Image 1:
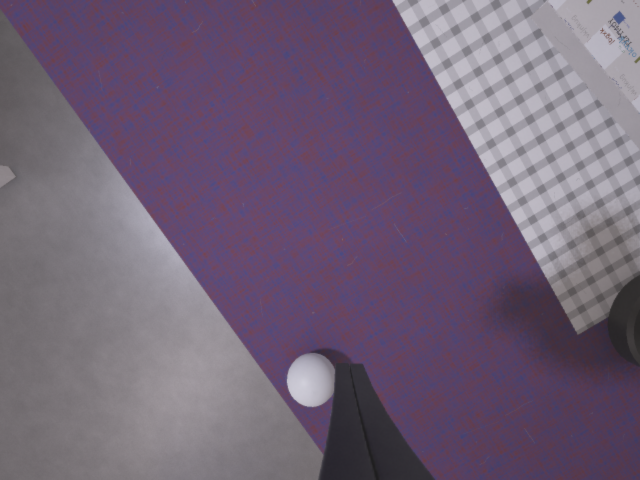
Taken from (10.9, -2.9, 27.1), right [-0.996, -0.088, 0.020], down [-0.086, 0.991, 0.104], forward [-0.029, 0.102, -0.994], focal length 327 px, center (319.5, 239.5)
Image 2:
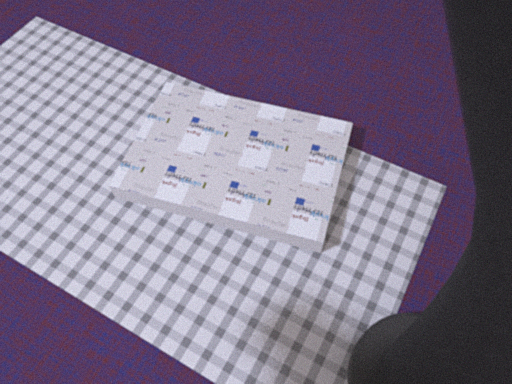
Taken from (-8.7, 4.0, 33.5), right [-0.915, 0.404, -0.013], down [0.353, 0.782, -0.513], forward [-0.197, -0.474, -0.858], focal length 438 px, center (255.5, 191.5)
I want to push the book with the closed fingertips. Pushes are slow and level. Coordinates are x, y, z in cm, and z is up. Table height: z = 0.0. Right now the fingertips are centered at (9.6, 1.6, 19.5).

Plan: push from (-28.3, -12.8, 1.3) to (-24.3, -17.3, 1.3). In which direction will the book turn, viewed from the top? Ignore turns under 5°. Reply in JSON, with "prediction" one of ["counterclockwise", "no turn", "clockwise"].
{"prediction": "counterclockwise"}
